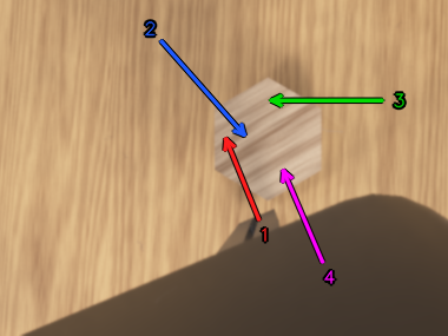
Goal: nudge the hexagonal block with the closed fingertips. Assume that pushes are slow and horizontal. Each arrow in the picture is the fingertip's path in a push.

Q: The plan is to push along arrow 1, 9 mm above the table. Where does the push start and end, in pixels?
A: From (258, 219) to (226, 139)

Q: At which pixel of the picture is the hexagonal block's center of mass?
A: (269, 137)

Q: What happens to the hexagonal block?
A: It slides, and turns clockwise by about 35° (seen from above).
